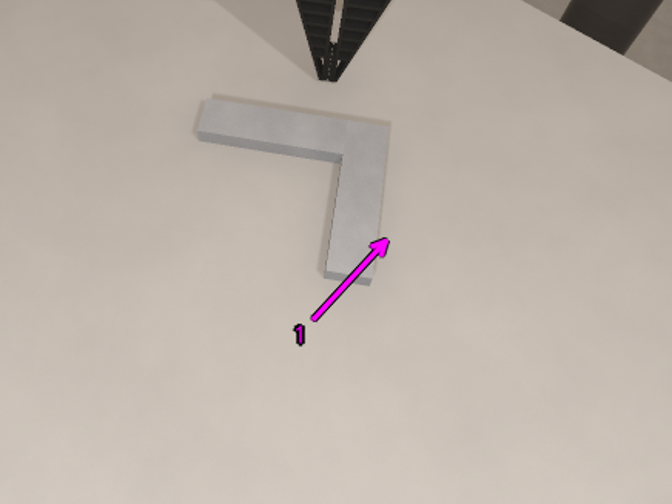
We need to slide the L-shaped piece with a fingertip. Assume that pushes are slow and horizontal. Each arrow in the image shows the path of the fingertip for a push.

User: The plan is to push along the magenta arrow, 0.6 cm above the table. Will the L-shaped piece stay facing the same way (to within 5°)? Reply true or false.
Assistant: false
